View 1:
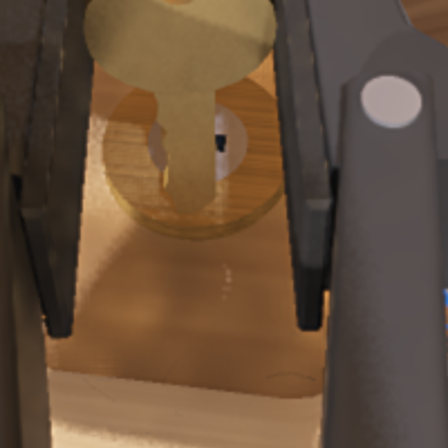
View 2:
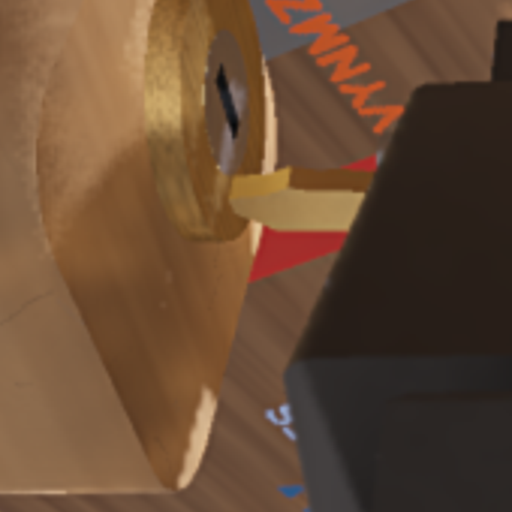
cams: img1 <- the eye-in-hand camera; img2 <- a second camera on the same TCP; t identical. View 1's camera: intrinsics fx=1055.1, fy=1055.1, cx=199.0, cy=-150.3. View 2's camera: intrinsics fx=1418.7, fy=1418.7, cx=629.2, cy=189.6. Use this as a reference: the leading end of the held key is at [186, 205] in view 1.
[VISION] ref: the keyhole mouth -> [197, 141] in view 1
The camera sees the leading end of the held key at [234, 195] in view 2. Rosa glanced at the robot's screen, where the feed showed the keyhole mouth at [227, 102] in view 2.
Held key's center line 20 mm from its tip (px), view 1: [182, 97]
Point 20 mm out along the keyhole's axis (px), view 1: [192, 36]
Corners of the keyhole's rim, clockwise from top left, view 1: [171, 130], [227, 135], [224, 152], [167, 147]
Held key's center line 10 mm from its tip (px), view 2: [354, 194]
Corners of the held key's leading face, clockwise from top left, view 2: [233, 176], [239, 191], [234, 213], [228, 198]
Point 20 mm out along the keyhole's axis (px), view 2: [452, 98]
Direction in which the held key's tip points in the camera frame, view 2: [-1.00, 0.01, 0.01]
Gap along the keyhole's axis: 3 mm
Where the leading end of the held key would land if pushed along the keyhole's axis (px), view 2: [200, 195]
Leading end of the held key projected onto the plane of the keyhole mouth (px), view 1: [187, 219]

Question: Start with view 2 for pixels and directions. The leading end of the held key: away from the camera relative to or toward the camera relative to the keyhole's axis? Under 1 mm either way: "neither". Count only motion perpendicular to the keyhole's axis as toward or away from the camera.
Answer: Toward

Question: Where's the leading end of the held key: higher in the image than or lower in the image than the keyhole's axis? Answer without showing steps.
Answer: Lower

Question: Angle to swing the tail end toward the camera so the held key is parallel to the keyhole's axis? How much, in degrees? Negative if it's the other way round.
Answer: +1

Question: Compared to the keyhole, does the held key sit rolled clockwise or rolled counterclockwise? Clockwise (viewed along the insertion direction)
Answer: Counterclockwise

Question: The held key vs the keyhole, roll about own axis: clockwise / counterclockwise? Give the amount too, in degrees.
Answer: 9° counterclockwise
